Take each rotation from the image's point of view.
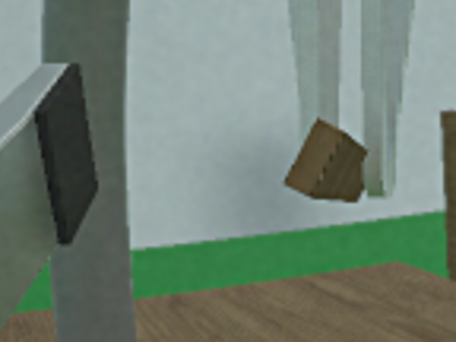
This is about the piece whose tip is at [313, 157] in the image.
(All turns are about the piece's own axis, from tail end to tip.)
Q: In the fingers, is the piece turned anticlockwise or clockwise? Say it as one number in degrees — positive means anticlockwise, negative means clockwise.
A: -26
